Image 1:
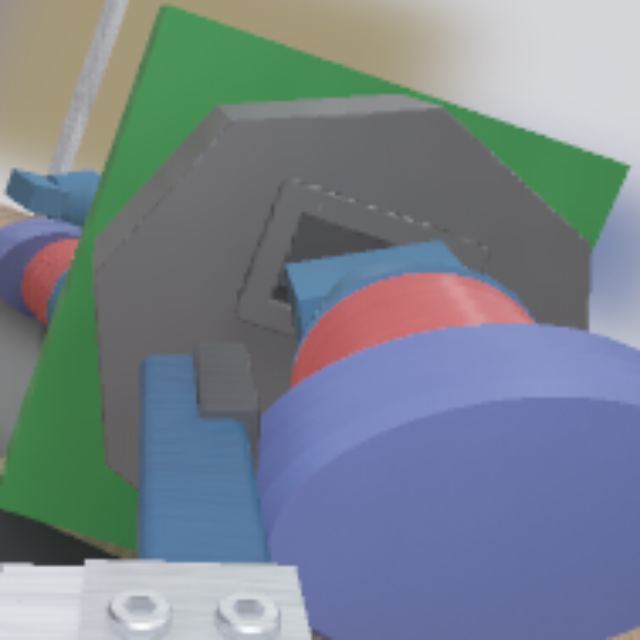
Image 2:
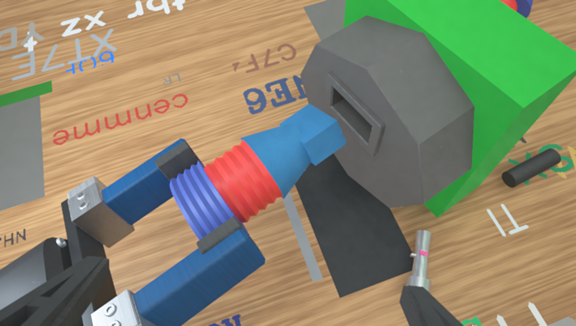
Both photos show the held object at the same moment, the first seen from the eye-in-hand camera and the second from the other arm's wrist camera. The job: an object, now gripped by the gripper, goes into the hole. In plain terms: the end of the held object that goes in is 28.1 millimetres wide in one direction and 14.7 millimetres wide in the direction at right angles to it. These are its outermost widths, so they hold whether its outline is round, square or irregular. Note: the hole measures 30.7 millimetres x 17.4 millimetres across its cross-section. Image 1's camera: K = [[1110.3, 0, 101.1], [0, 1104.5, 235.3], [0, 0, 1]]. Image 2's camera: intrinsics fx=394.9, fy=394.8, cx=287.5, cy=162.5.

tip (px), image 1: (365, 287)
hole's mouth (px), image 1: (362, 283)
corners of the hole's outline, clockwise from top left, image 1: (304, 217), (452, 267), (418, 348), (272, 299)
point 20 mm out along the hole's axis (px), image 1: (387, 311)
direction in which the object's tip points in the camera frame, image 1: [0.04, -0.29, 0.96]
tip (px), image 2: (327, 122)
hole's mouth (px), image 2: (349, 115)
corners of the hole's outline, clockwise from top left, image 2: (332, 86), (371, 126), (367, 144), (331, 106)
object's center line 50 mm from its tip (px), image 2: (248, 178)
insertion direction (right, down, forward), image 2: [0.82, -0.53, 0.23]
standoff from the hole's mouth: 12.4 mm
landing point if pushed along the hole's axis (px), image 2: (346, 110)
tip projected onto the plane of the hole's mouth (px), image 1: (351, 272)
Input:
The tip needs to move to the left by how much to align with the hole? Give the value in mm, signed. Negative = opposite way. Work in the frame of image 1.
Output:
-2.2
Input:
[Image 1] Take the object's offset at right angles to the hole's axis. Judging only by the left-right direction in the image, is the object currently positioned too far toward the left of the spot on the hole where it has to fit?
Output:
Yes
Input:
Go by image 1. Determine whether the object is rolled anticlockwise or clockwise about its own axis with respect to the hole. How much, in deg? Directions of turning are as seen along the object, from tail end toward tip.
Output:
anticlockwise, 29 degrees
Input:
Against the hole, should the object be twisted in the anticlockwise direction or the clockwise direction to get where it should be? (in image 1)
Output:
clockwise
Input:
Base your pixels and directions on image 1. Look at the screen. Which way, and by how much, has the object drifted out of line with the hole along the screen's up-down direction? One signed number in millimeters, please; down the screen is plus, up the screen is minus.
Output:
-2.4 mm
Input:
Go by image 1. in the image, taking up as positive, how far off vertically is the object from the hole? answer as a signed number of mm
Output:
+2.4 mm
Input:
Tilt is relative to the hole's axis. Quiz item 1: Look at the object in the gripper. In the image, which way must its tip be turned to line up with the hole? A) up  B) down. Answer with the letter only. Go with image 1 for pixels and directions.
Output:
B
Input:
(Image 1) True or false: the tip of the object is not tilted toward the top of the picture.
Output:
False
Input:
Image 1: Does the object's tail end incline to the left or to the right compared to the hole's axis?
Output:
left
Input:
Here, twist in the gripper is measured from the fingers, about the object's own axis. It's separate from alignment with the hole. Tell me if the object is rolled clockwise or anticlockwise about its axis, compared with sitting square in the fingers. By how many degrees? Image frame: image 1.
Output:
anticlockwise, 11 degrees
